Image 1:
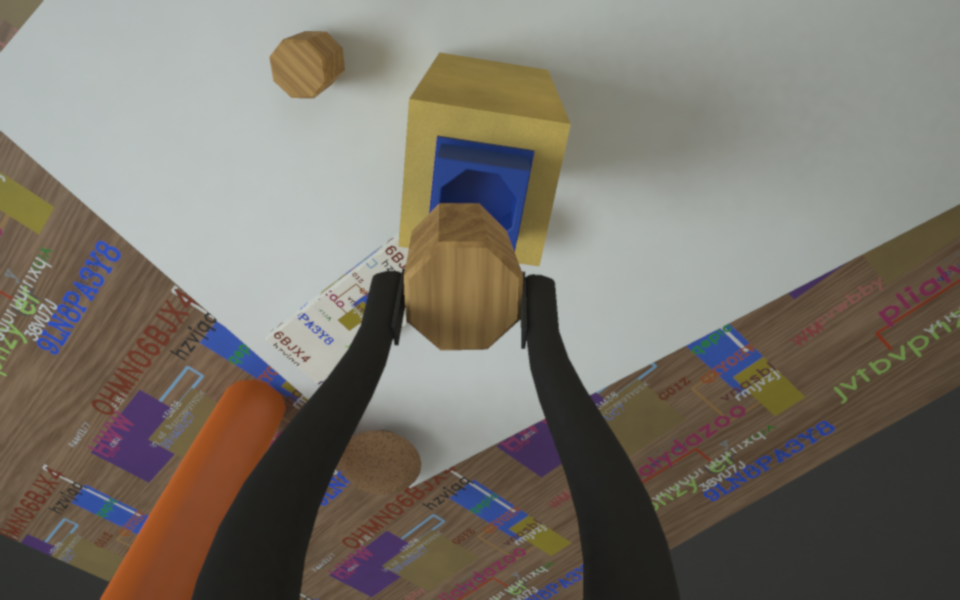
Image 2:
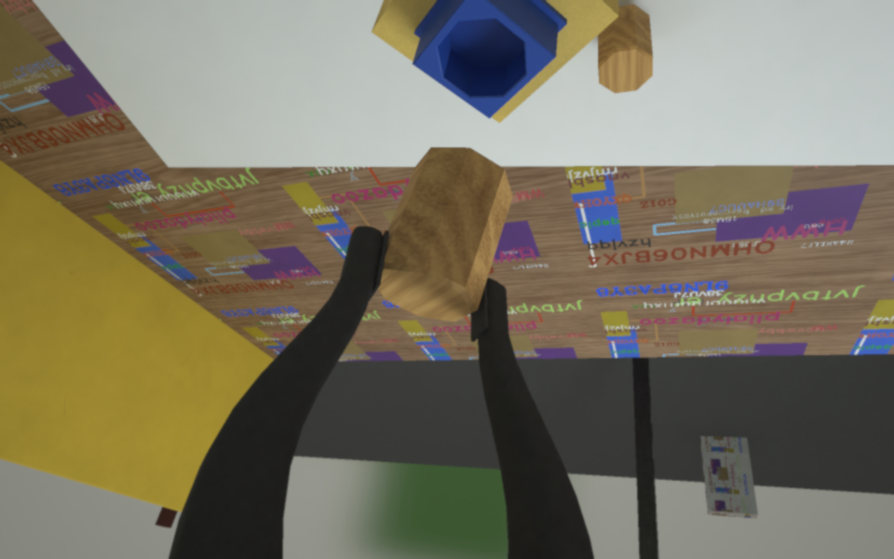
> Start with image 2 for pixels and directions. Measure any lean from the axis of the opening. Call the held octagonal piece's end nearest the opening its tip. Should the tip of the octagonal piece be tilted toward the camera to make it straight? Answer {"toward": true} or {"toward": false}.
{"toward": false}

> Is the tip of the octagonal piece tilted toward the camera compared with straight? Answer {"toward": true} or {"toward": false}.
{"toward": true}

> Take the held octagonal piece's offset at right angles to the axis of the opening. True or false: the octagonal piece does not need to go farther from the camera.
True

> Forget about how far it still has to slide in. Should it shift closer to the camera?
Yes

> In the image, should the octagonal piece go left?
Yes

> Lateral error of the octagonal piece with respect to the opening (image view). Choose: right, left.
Right

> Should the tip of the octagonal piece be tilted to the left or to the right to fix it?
The tip should be tilted to the left.
